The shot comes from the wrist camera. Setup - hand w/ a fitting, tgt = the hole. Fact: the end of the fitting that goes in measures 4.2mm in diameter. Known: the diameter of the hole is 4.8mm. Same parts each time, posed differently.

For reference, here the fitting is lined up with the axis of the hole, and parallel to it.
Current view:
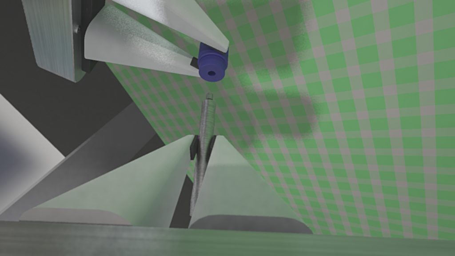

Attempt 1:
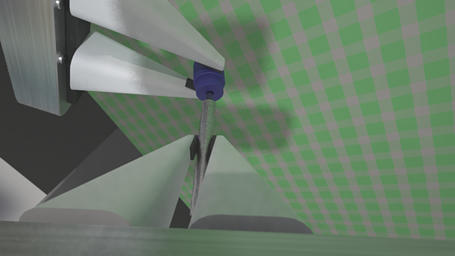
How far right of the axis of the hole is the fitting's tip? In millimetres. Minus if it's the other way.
0
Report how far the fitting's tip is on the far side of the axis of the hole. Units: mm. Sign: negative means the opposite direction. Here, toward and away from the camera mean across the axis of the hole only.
0
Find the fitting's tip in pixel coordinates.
[209, 94]
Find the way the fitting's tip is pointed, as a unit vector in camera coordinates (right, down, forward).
[0.05, -0.87, 0.49]
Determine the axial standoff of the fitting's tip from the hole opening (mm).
1

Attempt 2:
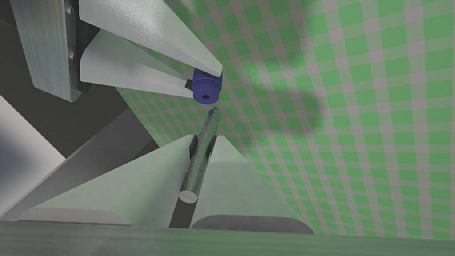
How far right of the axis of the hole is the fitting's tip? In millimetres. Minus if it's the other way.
7
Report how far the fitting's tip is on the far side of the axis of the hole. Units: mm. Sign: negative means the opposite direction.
3
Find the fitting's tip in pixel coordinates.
[216, 109]
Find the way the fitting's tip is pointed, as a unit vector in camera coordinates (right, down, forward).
[0.14, -0.59, 0.80]
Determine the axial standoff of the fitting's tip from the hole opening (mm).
7

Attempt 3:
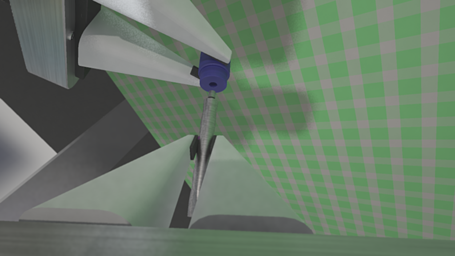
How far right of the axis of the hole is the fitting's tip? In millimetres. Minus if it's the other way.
0
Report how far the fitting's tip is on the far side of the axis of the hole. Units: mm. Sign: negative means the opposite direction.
-1
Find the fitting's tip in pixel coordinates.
[212, 92]
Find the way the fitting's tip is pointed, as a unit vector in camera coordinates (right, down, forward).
[0.09, -0.92, 0.39]
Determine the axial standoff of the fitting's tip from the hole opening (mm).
6

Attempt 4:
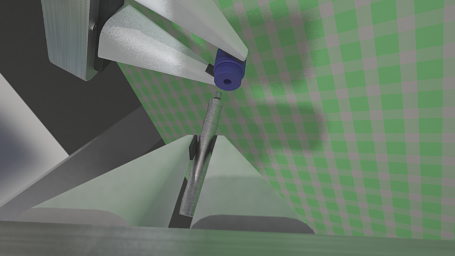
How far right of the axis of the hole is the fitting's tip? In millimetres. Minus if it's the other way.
-4
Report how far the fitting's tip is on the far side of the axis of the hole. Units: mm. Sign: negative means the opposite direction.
1
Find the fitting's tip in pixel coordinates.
[218, 92]
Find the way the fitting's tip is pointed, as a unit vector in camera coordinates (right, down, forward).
[0.21, -0.90, 0.39]
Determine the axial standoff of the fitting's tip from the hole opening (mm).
9

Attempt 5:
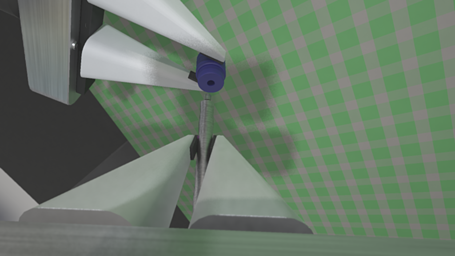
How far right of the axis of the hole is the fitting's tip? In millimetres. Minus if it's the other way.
-2
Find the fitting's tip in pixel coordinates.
[207, 95]
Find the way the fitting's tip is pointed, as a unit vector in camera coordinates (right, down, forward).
[0.01, -0.86, 0.52]
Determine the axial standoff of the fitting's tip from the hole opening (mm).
11

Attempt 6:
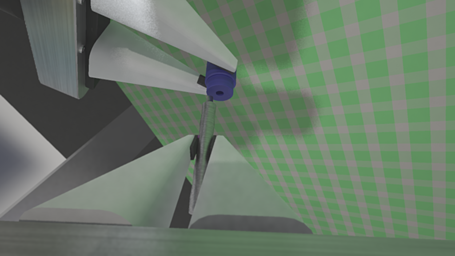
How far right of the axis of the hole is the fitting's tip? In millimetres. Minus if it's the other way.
-6
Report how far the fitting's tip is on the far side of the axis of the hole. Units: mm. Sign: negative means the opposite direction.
1
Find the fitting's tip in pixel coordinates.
[210, 97]
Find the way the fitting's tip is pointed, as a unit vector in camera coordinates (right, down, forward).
[0.05, -0.82, 0.57]
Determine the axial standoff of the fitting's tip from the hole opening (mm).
3
